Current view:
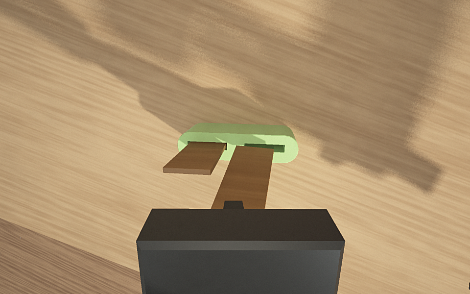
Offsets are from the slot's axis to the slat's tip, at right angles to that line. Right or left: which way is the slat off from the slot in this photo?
It's off to the left.

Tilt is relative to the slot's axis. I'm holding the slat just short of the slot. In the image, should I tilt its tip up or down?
Down

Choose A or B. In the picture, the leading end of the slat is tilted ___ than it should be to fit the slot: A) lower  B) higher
B

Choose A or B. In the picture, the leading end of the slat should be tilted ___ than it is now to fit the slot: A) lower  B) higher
A

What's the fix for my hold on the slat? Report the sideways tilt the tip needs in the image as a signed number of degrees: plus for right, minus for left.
-5°

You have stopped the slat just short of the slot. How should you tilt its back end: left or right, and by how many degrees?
Right, 5°

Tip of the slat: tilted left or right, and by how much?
Right by 5°
